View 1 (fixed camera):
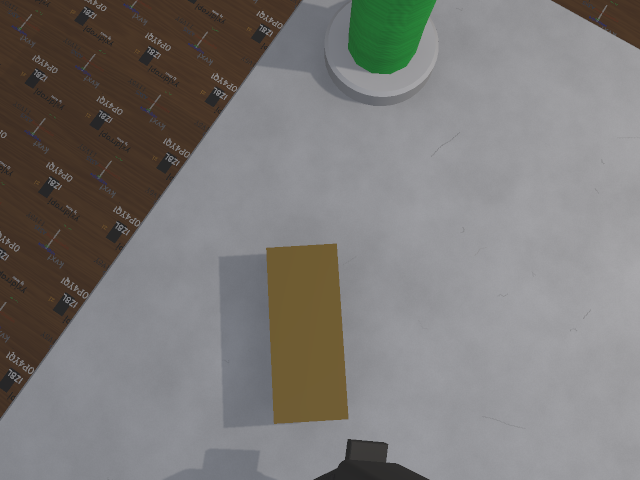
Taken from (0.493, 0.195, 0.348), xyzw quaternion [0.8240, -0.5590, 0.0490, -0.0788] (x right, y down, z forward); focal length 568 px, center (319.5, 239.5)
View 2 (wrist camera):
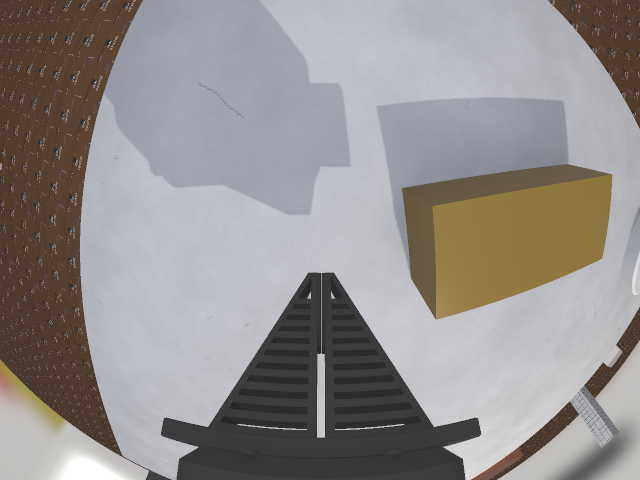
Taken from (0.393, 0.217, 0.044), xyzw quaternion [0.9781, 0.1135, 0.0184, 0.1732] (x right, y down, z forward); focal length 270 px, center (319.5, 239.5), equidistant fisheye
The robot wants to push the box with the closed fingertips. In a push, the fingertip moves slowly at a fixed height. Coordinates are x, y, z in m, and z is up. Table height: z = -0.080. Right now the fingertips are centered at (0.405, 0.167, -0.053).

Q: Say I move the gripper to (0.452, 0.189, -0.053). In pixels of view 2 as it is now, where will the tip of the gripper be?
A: (442, 252)

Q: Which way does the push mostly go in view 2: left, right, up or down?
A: right

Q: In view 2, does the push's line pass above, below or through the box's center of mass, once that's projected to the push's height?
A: Through it

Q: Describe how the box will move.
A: It slides along with almost no turn.

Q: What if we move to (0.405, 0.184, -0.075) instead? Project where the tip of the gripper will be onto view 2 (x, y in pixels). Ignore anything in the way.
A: (329, 223)

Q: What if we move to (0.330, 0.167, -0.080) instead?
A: (181, 222)

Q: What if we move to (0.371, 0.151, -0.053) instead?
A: (238, 292)

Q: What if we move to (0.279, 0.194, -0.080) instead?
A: (113, 158)

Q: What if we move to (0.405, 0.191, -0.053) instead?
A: (335, 223)

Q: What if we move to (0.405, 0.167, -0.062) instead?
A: (321, 269)
